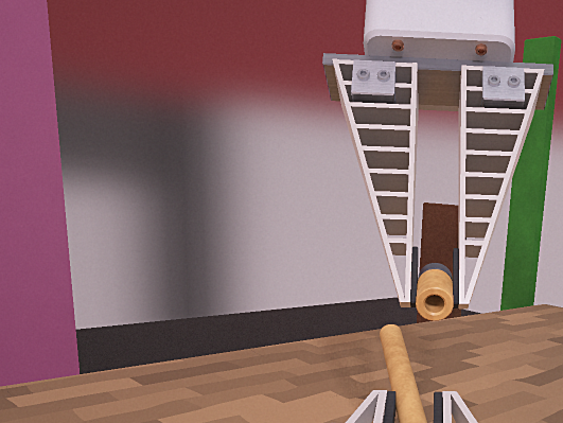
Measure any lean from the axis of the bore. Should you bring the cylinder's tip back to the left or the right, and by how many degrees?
The right, 11°
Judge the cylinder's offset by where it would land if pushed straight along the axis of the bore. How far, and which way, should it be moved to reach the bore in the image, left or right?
13.9 mm right
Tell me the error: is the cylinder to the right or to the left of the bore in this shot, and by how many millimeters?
To the left, 13.9 millimeters
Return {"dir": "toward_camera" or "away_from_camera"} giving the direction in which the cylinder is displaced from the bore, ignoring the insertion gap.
{"dir": "toward_camera"}
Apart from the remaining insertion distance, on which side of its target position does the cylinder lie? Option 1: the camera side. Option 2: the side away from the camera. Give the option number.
1
